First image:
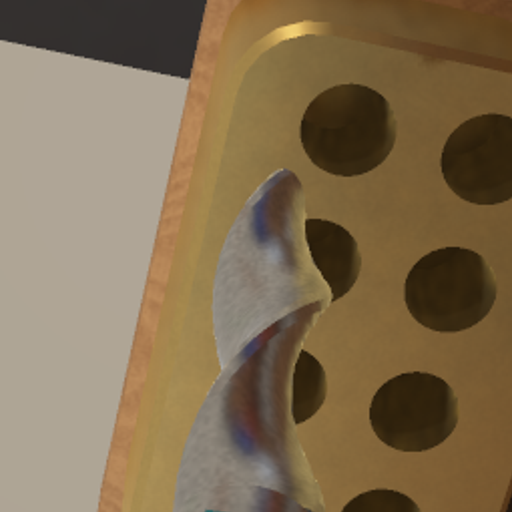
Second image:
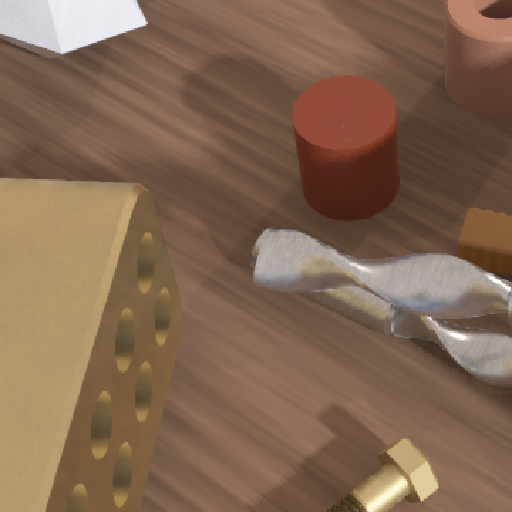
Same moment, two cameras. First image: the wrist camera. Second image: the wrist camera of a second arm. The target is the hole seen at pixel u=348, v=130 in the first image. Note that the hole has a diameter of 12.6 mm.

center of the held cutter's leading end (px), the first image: (281, 215)
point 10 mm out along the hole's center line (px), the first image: (357, 154)
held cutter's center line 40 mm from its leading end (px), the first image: (254, 456)
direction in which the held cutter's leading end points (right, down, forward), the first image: [0.11, -0.45, 0.89]
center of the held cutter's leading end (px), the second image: (263, 256)
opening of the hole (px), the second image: (146, 262)
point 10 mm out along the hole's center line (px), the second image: (194, 265)
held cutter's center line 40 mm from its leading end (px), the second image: (465, 289)
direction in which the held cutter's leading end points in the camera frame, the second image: [-0.95, -0.14, 0.29]
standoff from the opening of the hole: 26.0 mm
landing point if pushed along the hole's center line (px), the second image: (132, 250)
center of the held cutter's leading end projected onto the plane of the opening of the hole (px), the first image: (270, 145)

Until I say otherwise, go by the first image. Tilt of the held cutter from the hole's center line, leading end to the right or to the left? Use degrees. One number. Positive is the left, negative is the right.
-8

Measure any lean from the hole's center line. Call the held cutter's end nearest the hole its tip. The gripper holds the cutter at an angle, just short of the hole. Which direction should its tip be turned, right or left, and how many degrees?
Left, 8 degrees

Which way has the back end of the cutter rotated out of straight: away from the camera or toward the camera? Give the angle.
Away from the camera, 8°

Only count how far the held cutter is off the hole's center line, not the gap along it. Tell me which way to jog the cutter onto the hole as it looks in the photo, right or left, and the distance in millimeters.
Right, 10.3 millimeters

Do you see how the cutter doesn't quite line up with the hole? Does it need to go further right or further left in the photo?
It needs to go further right.
